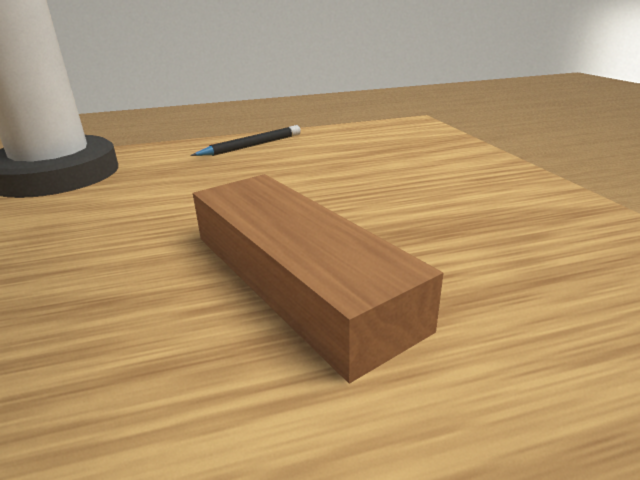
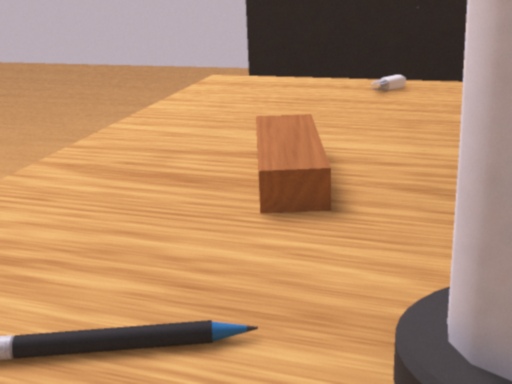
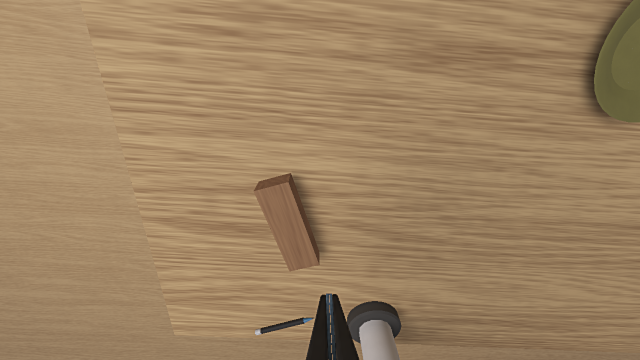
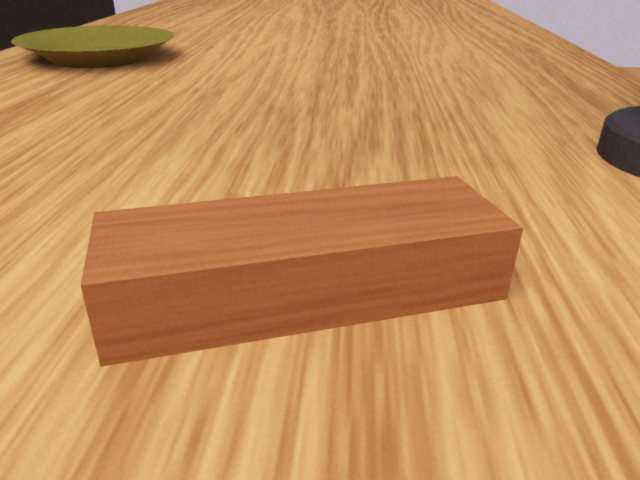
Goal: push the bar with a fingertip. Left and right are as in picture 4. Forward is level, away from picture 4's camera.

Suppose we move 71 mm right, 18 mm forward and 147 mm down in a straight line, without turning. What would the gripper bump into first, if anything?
Nothing
